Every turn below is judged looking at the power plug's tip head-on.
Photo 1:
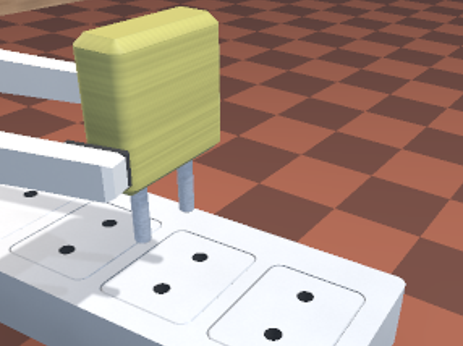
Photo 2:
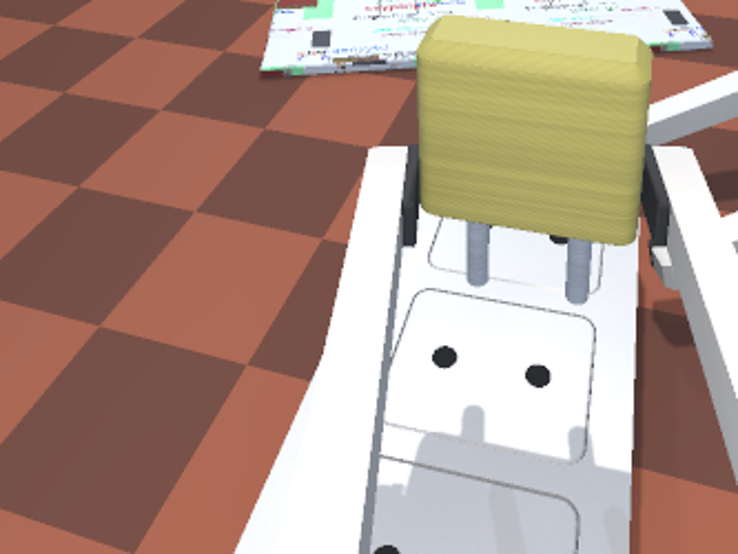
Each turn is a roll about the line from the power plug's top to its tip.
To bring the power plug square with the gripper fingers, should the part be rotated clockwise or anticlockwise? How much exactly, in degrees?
12 degrees clockwise

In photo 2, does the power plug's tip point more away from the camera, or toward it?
Away

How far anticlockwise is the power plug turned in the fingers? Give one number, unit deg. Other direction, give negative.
12
